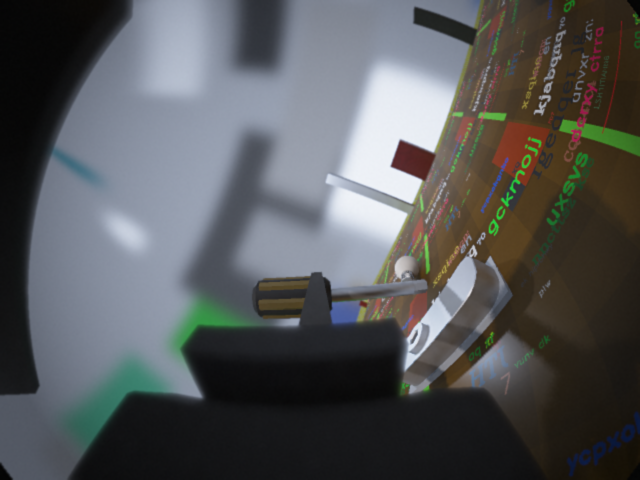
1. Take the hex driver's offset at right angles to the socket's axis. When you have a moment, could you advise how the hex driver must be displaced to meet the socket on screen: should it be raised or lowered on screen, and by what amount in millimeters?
Lowered, 32 mm
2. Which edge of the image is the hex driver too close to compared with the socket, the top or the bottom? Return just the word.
top
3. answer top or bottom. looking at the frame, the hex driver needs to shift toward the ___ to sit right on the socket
bottom
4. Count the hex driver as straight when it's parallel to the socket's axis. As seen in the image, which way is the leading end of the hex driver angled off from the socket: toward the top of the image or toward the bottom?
top
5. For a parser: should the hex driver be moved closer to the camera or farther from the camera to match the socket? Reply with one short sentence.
It should be moved closer to the camera.
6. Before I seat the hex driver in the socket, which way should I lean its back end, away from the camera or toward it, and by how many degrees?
Away from the camera, by 9 degrees.
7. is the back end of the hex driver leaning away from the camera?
no
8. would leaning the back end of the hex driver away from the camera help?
yes
